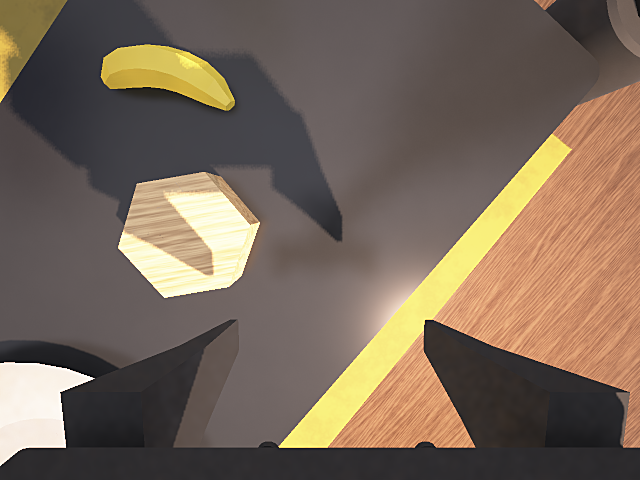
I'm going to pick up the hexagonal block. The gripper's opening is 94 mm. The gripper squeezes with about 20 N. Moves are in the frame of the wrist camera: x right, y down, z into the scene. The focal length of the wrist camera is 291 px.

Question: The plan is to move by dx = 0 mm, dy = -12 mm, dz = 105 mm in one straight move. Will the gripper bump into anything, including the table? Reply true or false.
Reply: true

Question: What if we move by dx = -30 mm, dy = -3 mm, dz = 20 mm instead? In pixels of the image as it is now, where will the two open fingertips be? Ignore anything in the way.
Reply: (196, 317) and (359, 317)

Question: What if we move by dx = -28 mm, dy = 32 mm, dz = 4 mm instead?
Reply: (187, 393) and (367, 393)
